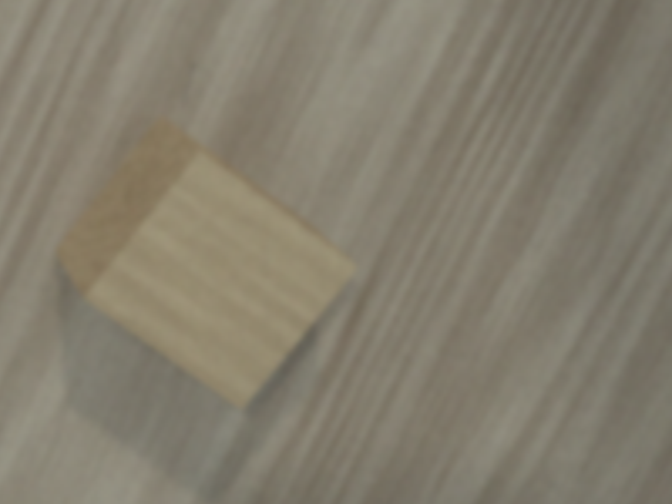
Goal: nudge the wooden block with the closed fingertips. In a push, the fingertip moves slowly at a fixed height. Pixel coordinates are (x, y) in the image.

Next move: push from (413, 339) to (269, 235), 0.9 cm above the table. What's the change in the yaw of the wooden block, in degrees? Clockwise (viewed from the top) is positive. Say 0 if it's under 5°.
-23
